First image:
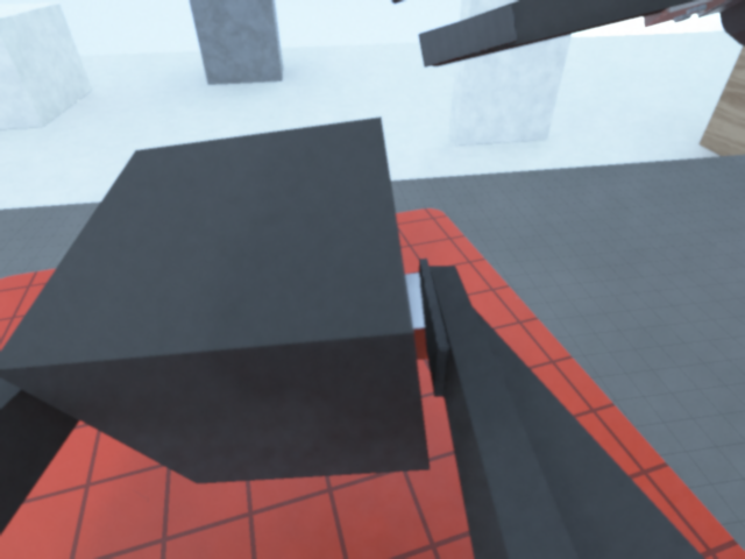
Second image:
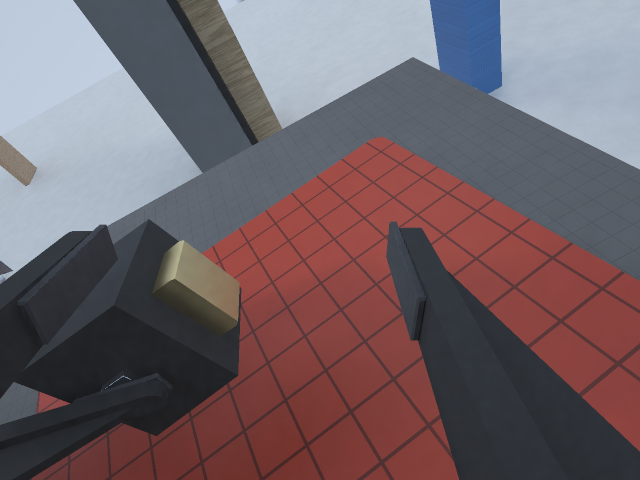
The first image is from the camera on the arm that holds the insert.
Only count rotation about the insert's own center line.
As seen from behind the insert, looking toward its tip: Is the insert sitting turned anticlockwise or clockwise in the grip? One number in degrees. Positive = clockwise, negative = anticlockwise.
-7

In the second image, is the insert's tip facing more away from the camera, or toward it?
Toward

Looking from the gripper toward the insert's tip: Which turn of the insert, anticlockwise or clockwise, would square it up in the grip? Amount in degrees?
Clockwise, 7°

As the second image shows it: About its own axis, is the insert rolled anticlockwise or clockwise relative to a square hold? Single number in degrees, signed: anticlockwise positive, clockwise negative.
-7
